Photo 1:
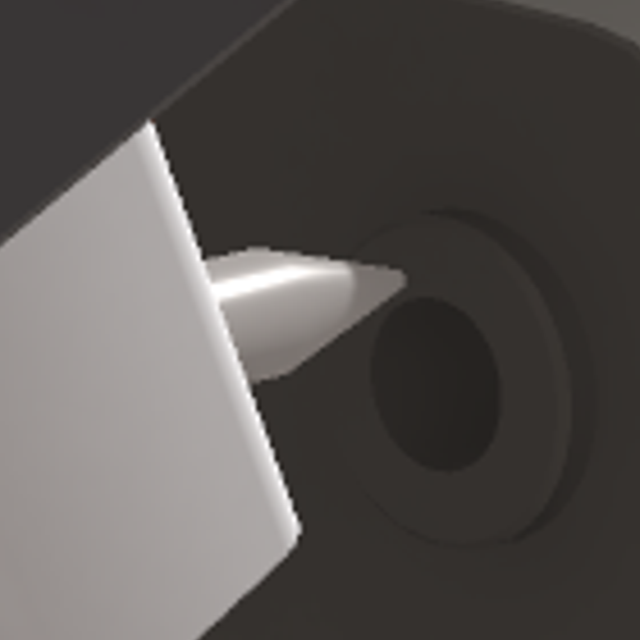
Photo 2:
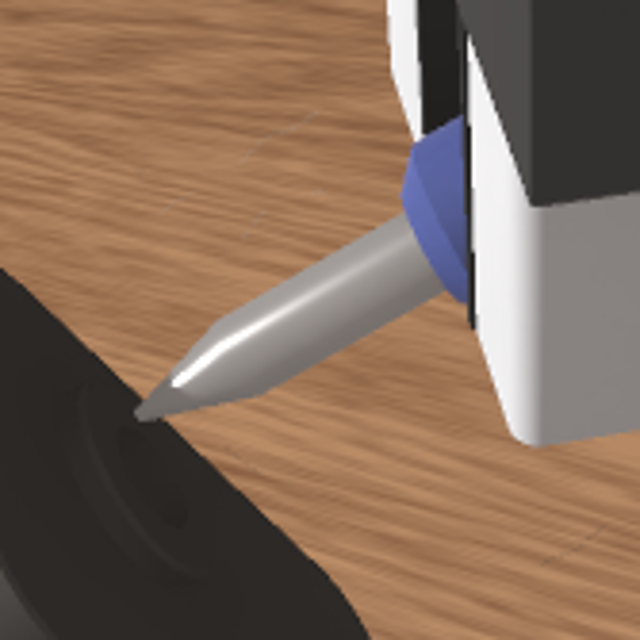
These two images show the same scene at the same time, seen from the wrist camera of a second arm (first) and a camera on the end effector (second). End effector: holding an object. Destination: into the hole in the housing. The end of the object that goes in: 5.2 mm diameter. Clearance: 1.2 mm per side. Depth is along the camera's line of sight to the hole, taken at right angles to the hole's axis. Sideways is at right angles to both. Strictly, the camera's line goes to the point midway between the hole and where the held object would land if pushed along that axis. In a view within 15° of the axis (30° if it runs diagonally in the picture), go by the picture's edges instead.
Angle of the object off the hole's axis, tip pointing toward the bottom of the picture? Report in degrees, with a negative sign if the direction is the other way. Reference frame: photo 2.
-1

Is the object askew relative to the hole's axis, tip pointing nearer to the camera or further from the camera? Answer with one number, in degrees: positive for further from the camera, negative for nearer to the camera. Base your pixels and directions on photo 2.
-1

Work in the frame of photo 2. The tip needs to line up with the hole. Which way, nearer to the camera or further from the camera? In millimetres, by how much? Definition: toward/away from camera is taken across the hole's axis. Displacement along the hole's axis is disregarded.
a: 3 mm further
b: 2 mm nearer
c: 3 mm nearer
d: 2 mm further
a

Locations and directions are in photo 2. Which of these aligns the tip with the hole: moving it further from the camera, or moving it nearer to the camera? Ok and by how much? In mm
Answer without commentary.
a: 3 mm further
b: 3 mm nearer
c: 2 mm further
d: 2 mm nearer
a
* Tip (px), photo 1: (398, 279)
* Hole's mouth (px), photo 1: (434, 384)
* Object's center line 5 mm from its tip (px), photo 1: (314, 300)
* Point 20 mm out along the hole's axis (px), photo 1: (83, 470)
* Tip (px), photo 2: (138, 416)
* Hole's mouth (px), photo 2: (152, 477)
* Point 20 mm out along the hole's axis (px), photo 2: (404, 330)
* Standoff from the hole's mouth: 3 mm
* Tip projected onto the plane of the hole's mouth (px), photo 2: (105, 435)
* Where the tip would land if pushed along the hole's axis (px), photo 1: (441, 269)
